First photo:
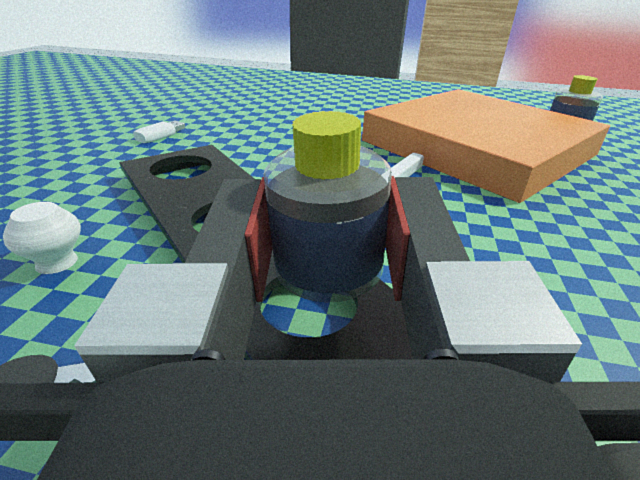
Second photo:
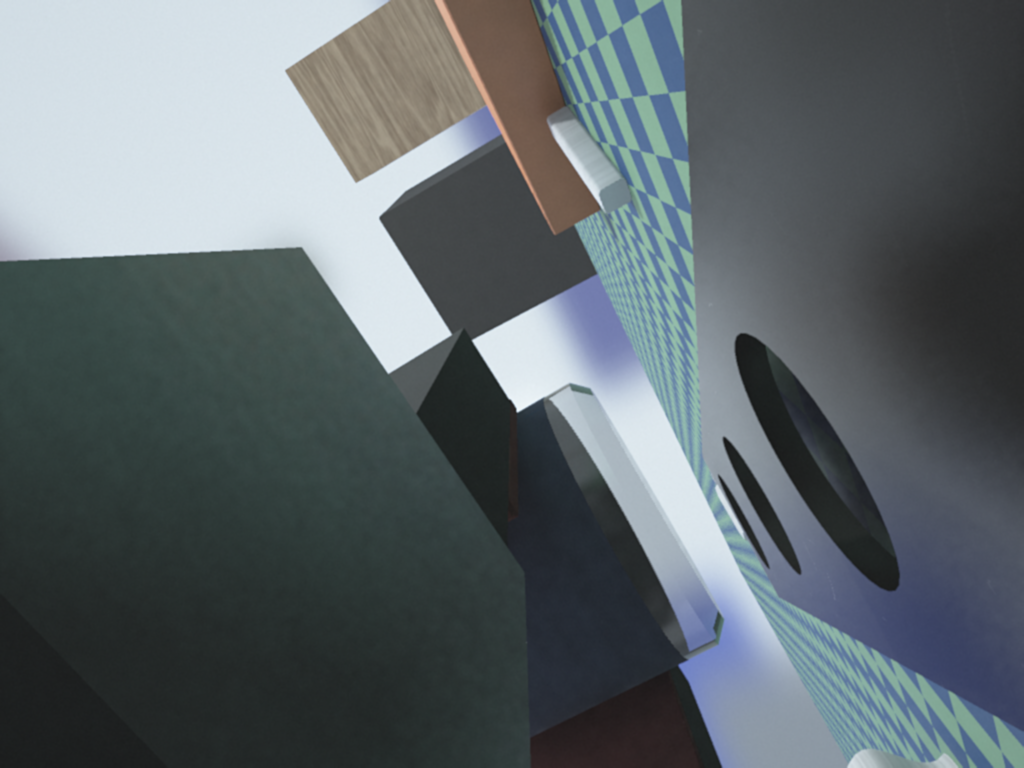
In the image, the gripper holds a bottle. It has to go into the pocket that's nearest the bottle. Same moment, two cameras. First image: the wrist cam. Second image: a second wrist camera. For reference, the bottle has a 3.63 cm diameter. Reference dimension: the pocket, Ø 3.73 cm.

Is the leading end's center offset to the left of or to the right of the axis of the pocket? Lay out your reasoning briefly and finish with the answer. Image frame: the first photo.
Leading end at (329,267), pocket at (309,299)
Gap along the axis ≈ 20.3 mm
Pushed straight in, it lands at (327,311)
Its miss has a component of 18.3 px right
Scale that way ≈ 2.67 px/mm
Offset = 18.3 / 2.67 = 6.9 mm
Final answer: right

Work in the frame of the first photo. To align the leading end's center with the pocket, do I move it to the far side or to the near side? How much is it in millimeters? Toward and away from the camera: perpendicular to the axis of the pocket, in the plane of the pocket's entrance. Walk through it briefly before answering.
The first photo: leading end at (329,267), pocket at (309,299)
The second photo: leading end at (653,496), pocket at (804,455)
Let g be the gap along the axis, d the offset away from the first photo's camera, and s the offset to the right in the first photo
s ≈ 6.9 mm
In the first photo it looks 10.8 mm out along the axis: 0.73 g + 0.68 d - 0.02 s = 10.8
In the second photo it looks 18.1 mm out along the axis: 0.98 g + 0.18 d - 0.11 s = 18.1
Solving: g = 20.3 mm, d = -5.7 mm
Final answer: far side, 5.7 mm

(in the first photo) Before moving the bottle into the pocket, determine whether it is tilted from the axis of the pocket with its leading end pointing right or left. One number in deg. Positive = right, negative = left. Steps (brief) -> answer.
Leading end at (329,267)
50 mm back along its center line: (326,124)
If it were straight, that would be at (336,121)
The difference has a component of 10.0 px left
At about 3.75 px/mm, that's 10.0 / 3.75 = 2.7 mm
Its back end leans asin(2.7 / 50) = 3° that way, so its leading end points right
Final answer: 3

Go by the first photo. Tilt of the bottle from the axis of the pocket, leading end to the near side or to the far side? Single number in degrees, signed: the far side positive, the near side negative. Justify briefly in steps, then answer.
Leading end at (329,267)
50 mm back along its center line: (326,124)
If it were straight, that would be at (336,121)
The difference has a component of 2.7 px to the near side
At about 1.16 px/mm, that's 2.7 / 1.16 = 2.3 mm
Its back end leans asin(2.3 / 50) = 3° that way, so its leading end points to the far side
Final answer: 3
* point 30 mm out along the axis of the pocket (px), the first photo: (310,233)
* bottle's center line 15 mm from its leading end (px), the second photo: (553,550)
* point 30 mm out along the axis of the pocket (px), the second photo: (603,543)
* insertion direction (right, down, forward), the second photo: [0.88, -0.45, -0.16]
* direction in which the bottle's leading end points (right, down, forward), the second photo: [0.85, -0.50, -0.13]
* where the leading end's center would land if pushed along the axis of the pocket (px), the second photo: (806,427)

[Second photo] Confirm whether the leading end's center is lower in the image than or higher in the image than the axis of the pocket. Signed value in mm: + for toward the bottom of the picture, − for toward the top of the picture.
-3.0

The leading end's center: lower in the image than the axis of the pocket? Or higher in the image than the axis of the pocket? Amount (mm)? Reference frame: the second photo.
higher, 3.0 mm
